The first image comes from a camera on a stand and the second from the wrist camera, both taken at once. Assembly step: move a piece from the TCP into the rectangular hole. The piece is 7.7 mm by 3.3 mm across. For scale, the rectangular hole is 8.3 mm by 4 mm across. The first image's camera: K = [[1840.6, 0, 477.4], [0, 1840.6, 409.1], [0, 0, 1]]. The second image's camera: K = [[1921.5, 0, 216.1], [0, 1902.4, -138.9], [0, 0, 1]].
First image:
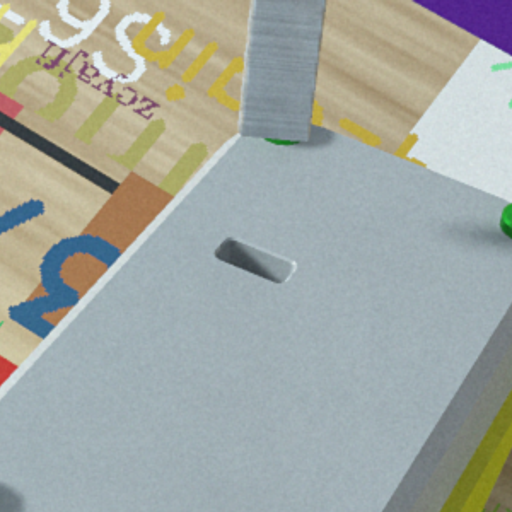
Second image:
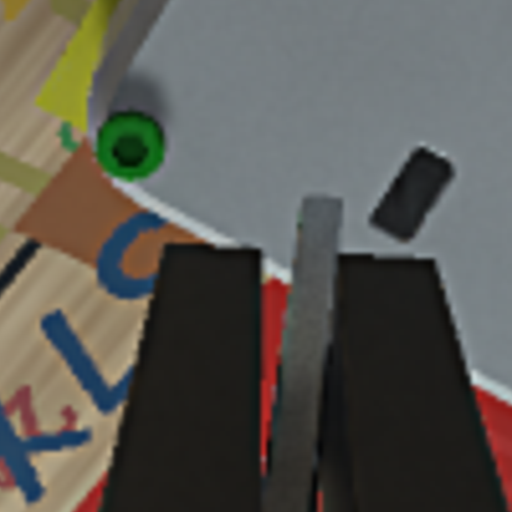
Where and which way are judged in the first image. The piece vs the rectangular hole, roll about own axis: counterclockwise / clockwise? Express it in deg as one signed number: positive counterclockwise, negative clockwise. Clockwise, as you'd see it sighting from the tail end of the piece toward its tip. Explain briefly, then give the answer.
Across its tip, its midline runs from (238, 128) to (308, 134)
Matched to the rectangular hole, that would run from (242, 120) to (305, 143)
So it's rolled about 27° counterclockwise
=> 27
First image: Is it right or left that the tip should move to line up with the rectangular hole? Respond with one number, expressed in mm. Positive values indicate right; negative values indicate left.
-0.1
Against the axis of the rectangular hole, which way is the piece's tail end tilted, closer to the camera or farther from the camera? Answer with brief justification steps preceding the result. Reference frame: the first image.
Tip at (273, 131)
10 mm back along its center line: (282, 51)
If it were straight, that would be at (283, 55)
The difference has a component of 4.0 px farther from the camera
At about 5.4 px/mm, that's 4.0 / 5.4 = 0.7 mm
Its tail end leans asin(0.7 / 10) = 4° that way, so its tip points closer to the camera
=> Farther
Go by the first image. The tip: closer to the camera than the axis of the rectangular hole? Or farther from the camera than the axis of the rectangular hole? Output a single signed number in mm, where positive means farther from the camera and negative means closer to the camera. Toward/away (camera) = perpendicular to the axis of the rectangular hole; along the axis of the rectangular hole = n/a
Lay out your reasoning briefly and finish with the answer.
The first image: tip at (273, 131), rectangular hole at (255, 259)
The second image: tip at (319, 238), rectangular hole at (412, 194)
Let g be the gap along the axis, d the offset away from the first image's camera, and s the offset to the right in the first image
s ≈ 0.1 mm
In the first image it looks 14.1 mm out along the axis: 0.76 g + 0.65 d = 14.1
In the second image it looks -7.8 mm across the axis (right is positive): -0.95 d + 0.32 s = -7.8
Solving: g = 11.5 mm, d = 8.2 mm
=> 8.2
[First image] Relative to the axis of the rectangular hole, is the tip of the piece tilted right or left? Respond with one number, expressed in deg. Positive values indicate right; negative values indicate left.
1
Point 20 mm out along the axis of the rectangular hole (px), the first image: (275, 112)
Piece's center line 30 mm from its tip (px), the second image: (296, 443)
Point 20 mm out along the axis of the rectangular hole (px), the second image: (431, 305)
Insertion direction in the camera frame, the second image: [0.03, -0.25, 0.97]
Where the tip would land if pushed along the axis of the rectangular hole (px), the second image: (316, 179)
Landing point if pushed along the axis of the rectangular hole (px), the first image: (262, 213)
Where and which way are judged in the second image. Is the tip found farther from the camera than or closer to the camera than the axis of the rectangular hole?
Closer
